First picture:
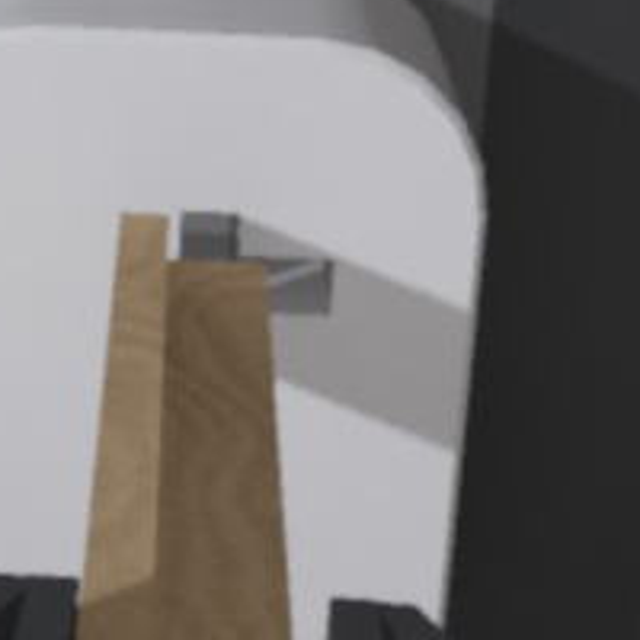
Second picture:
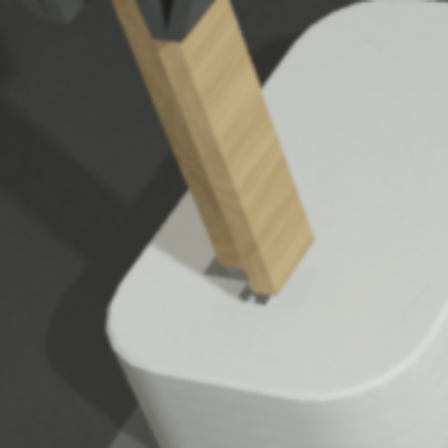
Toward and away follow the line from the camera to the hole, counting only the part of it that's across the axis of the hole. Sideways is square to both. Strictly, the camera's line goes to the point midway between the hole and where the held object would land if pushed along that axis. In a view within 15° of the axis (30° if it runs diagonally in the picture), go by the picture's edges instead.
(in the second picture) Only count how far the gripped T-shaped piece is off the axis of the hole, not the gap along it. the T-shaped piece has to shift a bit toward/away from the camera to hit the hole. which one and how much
away, 5 mm

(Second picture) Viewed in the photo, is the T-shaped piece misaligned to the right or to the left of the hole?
Right
